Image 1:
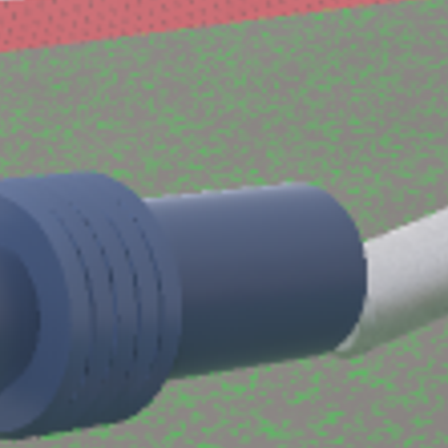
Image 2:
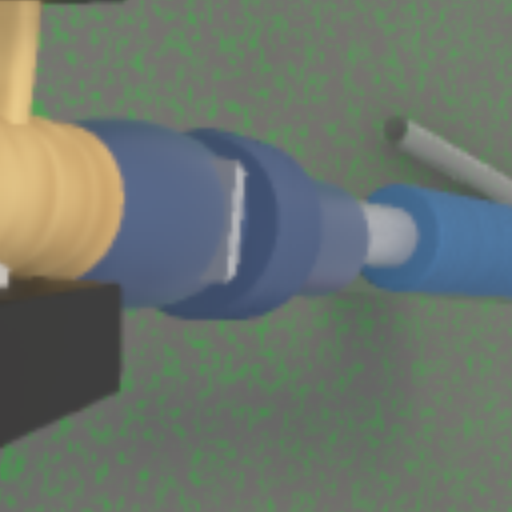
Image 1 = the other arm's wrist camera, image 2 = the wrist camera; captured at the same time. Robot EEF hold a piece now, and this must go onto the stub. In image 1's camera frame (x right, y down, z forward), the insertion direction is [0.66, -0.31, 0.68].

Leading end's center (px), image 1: (304, 270)
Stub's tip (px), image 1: (328, 313)
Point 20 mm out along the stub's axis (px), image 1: (163, 384)
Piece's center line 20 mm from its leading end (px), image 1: (131, 293)
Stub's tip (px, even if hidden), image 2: (299, 225)
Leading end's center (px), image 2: (315, 239)
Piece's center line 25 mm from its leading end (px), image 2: (235, 228)
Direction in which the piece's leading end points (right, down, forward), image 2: [0.26, 0.16, 0.95]
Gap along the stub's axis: 4.1 mm
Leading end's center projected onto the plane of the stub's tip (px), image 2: (332, 240)
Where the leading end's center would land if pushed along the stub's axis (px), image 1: (336, 256)
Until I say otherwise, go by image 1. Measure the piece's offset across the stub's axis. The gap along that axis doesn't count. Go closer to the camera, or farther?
Farther.
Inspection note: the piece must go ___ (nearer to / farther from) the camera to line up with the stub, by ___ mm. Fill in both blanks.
Farther from, 3.5 mm
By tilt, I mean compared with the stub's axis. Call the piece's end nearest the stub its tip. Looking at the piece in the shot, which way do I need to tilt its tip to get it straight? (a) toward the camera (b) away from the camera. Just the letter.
a
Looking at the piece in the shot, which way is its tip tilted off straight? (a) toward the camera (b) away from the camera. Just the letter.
b
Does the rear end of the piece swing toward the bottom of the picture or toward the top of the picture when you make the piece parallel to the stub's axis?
Down
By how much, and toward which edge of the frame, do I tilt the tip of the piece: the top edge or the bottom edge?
10.0° toward the top edge
